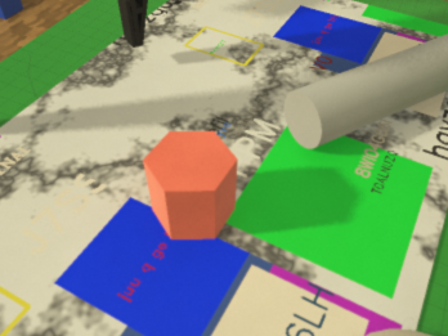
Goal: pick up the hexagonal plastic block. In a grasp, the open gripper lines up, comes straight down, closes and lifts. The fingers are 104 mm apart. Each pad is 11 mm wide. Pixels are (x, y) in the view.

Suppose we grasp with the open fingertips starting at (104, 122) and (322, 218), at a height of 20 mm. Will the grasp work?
Yes
